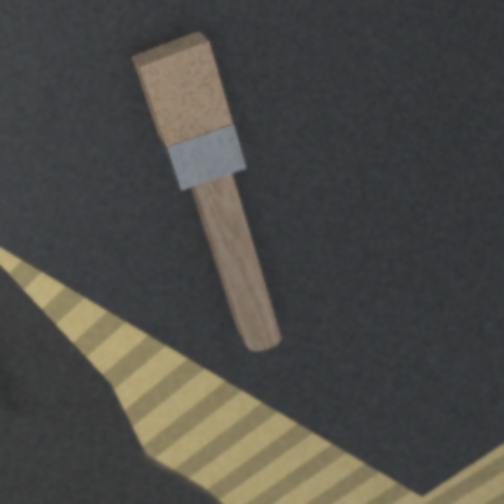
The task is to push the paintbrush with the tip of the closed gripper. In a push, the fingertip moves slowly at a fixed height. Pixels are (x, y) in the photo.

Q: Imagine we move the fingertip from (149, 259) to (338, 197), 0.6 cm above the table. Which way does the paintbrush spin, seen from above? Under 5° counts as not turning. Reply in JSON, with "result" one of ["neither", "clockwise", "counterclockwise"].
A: {"result": "counterclockwise"}
